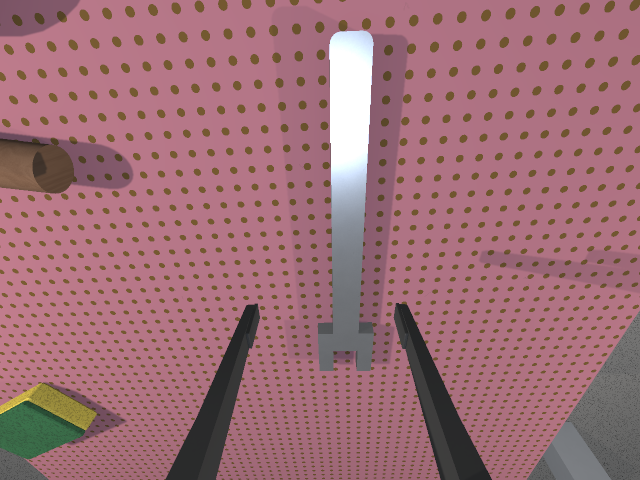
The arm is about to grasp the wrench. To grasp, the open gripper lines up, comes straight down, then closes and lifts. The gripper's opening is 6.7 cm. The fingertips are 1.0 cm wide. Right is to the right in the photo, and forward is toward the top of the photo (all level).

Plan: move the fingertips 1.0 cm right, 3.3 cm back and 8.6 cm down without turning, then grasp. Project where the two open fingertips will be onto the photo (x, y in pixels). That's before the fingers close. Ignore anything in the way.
[296, 264] and [379, 264]

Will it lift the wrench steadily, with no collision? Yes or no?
Yes

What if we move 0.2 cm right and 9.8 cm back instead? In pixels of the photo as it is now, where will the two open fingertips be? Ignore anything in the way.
[276, 419] and [377, 420]

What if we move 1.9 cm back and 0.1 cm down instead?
[263, 336] and [389, 335]

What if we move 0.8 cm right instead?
[275, 310] and [411, 310]

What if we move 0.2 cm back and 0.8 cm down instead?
[262, 301] and [390, 301]
